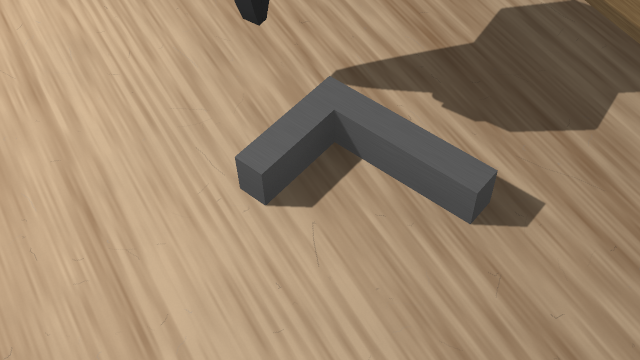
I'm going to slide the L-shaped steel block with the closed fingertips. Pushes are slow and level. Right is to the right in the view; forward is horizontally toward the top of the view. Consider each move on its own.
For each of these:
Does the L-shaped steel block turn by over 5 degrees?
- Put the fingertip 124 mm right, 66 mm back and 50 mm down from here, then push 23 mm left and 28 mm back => Yes.
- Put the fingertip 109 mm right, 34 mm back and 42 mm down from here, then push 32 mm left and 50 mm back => Yes.
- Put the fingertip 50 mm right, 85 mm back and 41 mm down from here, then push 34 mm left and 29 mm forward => Yes.
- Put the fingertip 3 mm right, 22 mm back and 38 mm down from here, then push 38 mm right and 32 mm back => No.
